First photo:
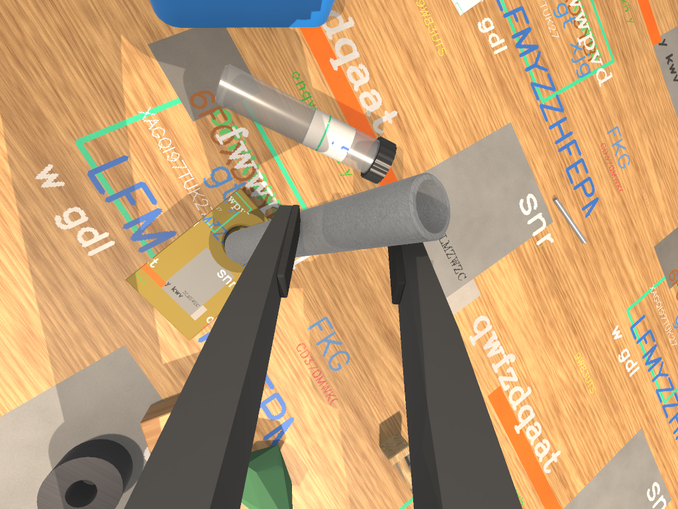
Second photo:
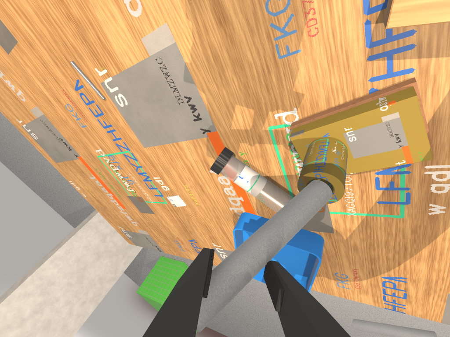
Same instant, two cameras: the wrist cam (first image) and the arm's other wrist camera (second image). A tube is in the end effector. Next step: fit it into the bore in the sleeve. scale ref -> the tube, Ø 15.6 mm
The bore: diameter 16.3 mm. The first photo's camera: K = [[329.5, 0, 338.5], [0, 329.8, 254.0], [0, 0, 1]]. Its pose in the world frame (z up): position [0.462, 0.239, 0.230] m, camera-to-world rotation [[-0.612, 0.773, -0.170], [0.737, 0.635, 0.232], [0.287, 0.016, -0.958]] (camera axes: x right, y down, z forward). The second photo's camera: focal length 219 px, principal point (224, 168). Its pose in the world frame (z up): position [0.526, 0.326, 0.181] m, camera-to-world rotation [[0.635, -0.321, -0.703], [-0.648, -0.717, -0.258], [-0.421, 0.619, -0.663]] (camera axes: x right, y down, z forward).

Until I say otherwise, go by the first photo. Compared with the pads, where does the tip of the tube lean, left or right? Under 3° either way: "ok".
left

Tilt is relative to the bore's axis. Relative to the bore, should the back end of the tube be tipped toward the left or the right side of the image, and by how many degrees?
Toward the left side, 23 degrees

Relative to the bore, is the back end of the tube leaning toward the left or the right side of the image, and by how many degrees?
Toward the right side, 23 degrees

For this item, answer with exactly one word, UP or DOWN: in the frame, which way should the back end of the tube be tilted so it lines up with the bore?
DOWN

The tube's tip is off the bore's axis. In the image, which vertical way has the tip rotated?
Down

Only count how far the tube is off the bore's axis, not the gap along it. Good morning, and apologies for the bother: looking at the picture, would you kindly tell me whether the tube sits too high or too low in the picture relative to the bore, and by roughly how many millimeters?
Too low, by 2 mm

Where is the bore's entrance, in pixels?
(241, 242)

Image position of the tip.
(241, 247)

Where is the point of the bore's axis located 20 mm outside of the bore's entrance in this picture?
(241, 241)

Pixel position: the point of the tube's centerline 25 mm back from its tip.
(266, 241)

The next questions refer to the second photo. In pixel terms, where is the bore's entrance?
(319, 188)

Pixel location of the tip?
(320, 190)

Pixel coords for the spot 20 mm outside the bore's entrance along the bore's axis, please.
(315, 211)

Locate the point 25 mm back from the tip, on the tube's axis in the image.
(297, 212)

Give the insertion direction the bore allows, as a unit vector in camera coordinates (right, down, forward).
[0.42, -0.62, 0.66]

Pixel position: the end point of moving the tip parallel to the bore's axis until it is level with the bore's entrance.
(321, 186)

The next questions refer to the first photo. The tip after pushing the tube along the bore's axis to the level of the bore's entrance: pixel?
(241, 247)
